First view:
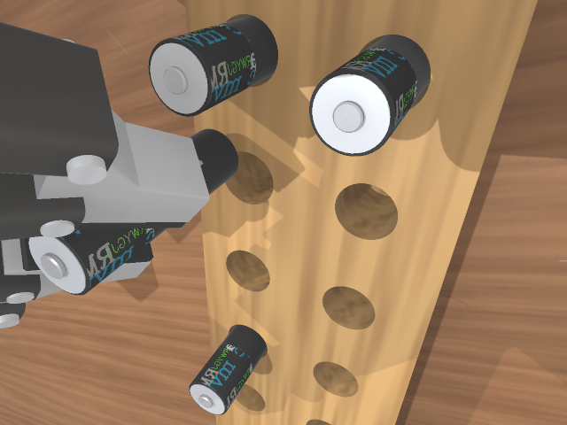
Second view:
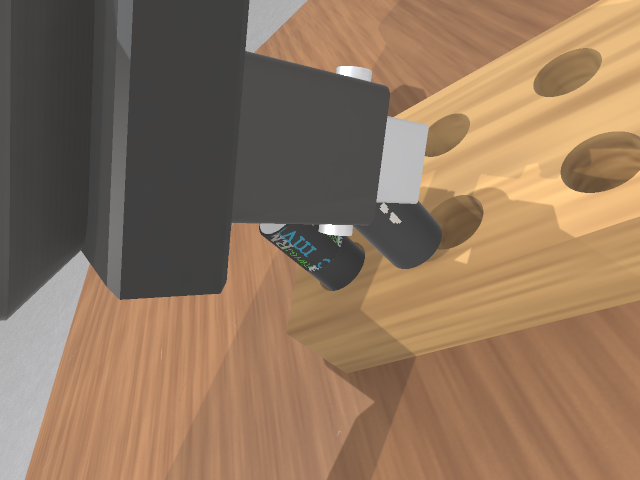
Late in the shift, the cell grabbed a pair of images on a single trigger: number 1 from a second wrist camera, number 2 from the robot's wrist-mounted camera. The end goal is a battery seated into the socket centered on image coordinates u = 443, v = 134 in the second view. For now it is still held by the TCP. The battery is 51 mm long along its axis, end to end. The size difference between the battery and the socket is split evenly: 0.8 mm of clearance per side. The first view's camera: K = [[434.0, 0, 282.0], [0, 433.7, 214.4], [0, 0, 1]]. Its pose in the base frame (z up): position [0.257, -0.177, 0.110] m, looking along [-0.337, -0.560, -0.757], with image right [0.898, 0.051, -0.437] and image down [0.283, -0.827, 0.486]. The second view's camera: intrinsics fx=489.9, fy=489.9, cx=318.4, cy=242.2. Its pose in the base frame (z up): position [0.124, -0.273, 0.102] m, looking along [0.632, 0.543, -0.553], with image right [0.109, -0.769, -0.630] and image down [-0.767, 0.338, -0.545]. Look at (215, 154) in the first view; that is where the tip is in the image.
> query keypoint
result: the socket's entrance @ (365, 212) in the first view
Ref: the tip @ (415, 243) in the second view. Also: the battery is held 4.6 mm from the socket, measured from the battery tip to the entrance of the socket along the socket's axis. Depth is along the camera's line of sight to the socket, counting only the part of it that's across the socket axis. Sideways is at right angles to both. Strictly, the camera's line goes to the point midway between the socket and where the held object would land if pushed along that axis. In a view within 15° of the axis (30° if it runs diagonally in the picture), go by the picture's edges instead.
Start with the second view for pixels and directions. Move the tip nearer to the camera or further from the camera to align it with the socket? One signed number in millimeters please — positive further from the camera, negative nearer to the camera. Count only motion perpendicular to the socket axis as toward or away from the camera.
34.2
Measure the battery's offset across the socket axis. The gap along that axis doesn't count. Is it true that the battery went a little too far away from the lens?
No
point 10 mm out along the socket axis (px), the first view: (352, 233)
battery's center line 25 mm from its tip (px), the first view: (152, 198)
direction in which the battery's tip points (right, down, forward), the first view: [0.44, -0.49, 0.76]
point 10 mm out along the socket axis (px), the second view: (425, 110)
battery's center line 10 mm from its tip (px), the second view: (392, 219)
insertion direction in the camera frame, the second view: [0.63, 0.55, 0.55]
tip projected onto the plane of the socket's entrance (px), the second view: (425, 254)
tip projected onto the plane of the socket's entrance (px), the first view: (225, 148)
